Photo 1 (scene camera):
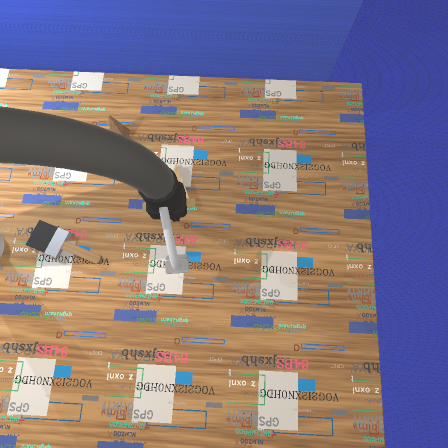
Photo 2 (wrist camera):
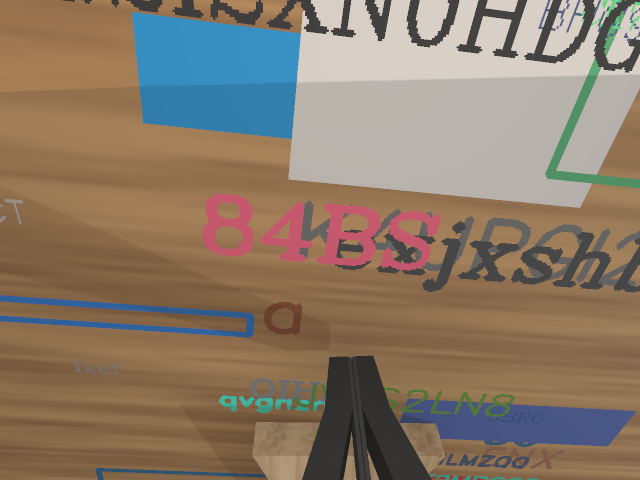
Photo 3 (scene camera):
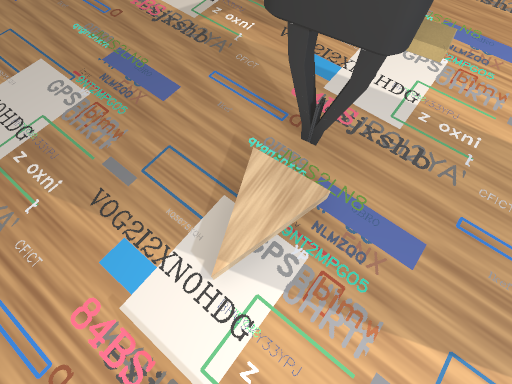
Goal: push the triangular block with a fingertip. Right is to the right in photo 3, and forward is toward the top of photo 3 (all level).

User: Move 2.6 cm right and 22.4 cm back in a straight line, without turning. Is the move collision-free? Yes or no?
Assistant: No
